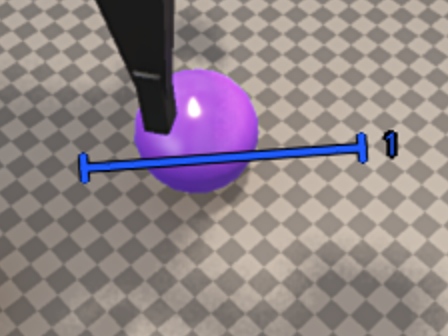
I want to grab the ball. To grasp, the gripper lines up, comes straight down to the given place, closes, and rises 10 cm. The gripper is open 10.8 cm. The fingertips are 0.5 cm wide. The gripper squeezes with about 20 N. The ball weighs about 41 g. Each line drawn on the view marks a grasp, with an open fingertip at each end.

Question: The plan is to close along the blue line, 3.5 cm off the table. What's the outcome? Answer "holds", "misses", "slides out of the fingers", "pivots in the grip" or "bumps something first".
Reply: slides out of the fingers
